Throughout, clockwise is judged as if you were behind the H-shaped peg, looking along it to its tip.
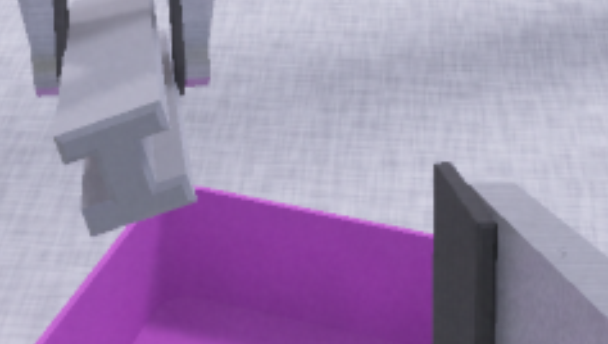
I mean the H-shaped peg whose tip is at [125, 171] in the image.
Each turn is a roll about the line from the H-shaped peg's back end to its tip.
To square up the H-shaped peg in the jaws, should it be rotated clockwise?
No
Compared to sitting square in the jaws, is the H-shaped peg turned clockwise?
Yes
